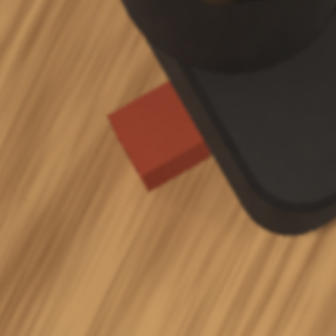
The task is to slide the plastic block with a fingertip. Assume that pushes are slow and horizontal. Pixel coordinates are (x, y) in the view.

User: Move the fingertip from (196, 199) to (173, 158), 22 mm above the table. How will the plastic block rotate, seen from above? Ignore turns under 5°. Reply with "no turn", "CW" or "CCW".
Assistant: no turn
